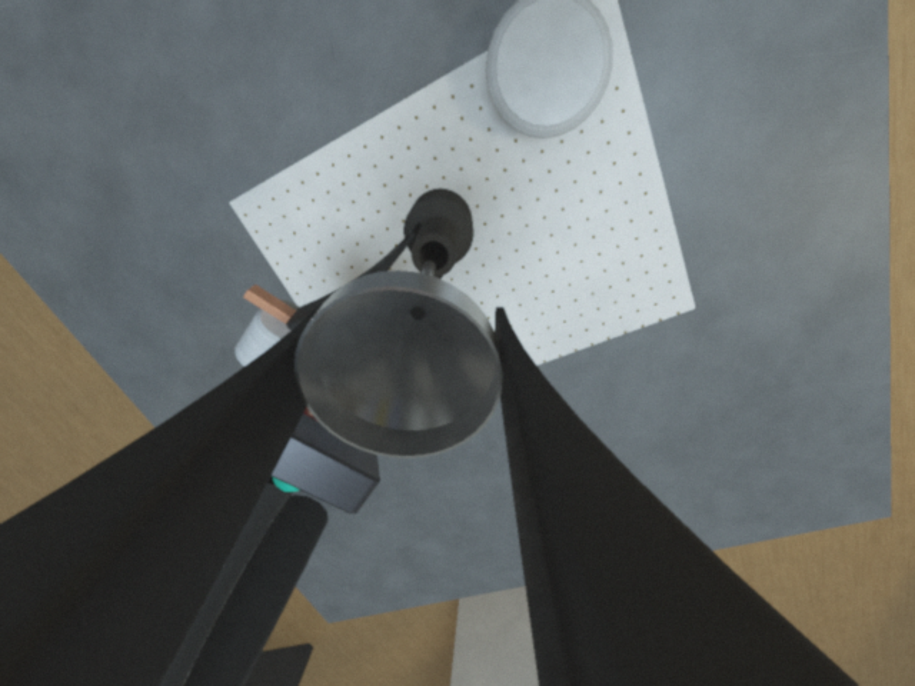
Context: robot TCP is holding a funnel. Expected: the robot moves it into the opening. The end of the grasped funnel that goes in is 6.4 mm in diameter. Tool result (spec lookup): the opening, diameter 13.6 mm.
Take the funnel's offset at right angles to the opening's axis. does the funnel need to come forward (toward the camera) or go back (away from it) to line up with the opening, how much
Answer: forward, 1.5 mm
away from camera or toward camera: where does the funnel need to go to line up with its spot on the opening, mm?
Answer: toward camera, 1.5 mm
